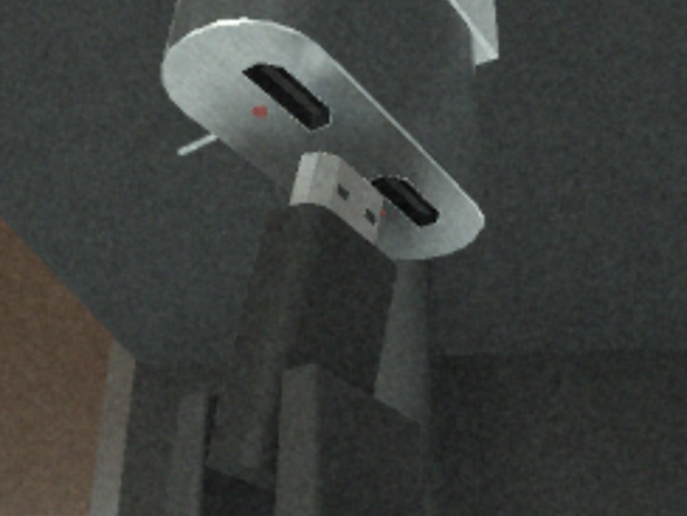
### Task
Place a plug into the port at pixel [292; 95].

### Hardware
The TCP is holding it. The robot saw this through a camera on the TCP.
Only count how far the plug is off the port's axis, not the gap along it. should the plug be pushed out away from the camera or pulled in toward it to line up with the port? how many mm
pulled in toward the camera, 7.6 mm
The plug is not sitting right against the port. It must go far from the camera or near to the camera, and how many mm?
Near to the camera, by 7.6 mm.
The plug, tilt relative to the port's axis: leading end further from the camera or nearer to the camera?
nearer
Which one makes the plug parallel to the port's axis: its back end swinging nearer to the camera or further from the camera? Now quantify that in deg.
6° nearer
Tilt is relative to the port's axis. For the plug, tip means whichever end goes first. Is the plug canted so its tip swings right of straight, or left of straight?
Right
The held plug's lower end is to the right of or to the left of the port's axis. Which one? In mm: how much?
7.9 mm right
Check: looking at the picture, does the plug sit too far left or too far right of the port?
Too far right
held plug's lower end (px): (349, 179)
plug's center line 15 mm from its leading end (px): (325, 283)
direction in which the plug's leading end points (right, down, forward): [0.18, -0.96, 0.22]
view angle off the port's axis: 49°
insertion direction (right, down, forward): [0.02, -0.95, 0.31]
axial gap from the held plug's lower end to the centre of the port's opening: 7.0 mm
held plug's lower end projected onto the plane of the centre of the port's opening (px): (351, 136)
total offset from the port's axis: 11.0 mm
